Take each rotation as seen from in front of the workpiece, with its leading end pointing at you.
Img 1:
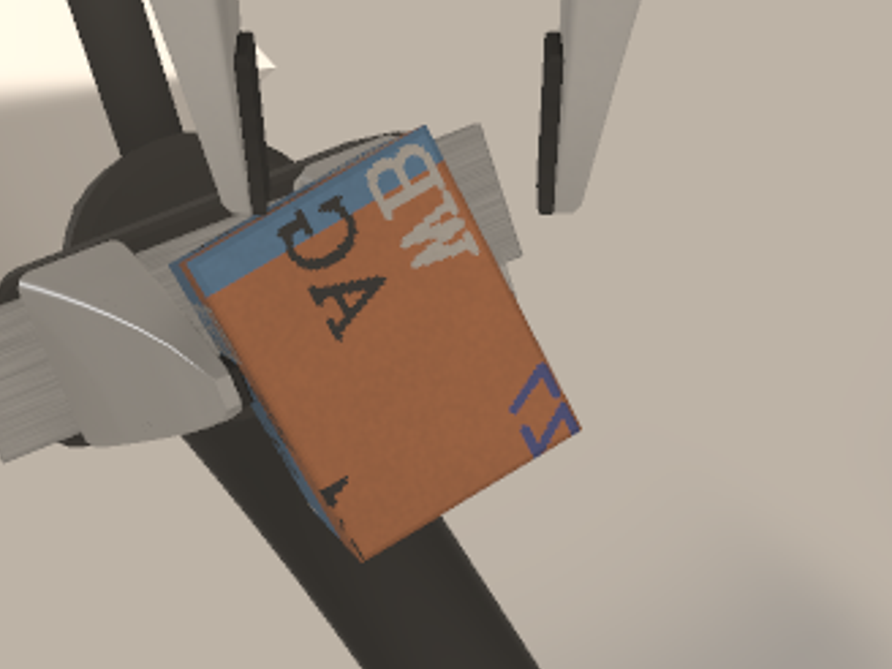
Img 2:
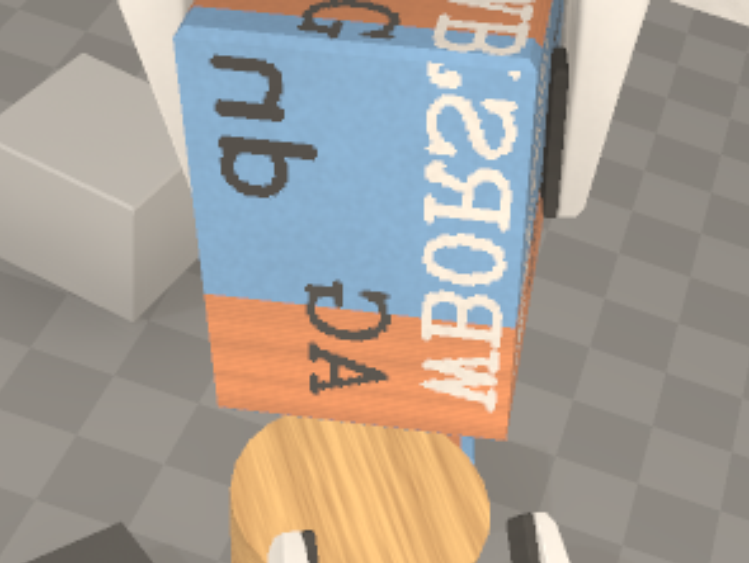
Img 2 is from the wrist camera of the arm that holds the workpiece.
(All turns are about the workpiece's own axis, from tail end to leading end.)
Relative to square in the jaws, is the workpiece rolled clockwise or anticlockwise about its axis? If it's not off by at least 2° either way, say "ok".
Anticlockwise
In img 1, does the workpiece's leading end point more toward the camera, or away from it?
Toward
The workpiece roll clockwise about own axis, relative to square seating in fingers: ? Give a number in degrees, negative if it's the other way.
-9
